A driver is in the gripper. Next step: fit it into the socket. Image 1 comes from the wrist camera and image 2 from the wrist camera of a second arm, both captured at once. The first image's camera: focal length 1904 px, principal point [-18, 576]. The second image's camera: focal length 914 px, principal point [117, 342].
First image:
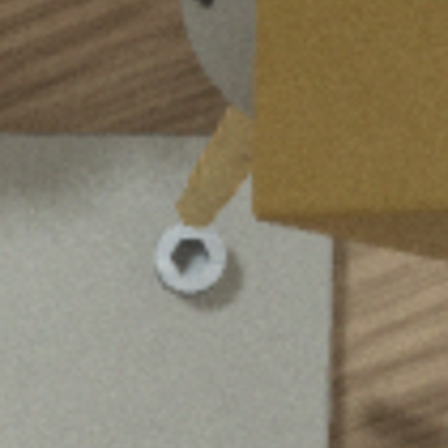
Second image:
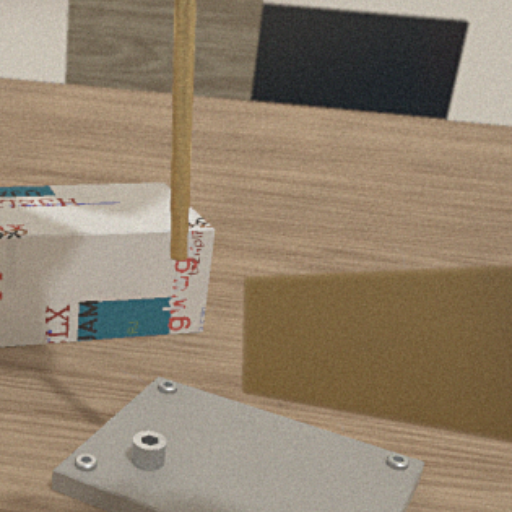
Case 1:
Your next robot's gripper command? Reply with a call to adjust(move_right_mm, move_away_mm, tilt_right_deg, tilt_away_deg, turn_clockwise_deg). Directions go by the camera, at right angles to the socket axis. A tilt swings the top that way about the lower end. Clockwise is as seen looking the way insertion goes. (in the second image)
adjust(-2.2, -1.3, 4, -1, 0)
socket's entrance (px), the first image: [190, 256]
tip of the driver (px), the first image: [196, 208]
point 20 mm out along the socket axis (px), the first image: [200, 228]
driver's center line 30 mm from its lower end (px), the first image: [247, 131]
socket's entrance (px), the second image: [149, 440]
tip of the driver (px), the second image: [178, 258]
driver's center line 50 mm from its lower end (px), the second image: [185, 3]
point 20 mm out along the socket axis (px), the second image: [157, 363]
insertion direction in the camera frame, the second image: [-0.07, 0.89, 0.45]
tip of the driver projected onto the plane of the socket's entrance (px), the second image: [160, 438]
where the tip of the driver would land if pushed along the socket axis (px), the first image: [176, 275]
